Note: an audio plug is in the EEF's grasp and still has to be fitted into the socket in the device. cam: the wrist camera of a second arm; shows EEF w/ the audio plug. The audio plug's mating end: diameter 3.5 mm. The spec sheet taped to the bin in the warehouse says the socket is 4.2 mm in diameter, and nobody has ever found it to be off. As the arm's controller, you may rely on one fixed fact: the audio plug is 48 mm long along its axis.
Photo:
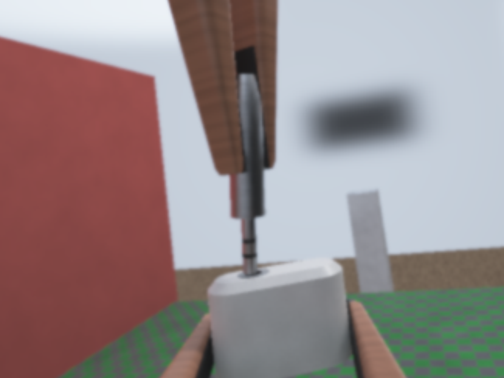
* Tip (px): [250, 274]
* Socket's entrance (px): [253, 273]
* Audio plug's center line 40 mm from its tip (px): [244, 108]
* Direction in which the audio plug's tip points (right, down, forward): [0.04, 1.00, -0.03]

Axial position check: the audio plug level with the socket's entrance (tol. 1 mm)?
Yes
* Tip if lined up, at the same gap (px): [253, 272]
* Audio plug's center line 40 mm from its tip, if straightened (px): [233, 110]
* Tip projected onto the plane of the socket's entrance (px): [250, 275]

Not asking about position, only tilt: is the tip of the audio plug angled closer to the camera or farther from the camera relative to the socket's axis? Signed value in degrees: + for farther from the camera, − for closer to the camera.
4

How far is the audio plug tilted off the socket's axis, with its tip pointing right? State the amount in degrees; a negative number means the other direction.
-4

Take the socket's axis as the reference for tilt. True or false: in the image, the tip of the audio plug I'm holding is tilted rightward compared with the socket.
False
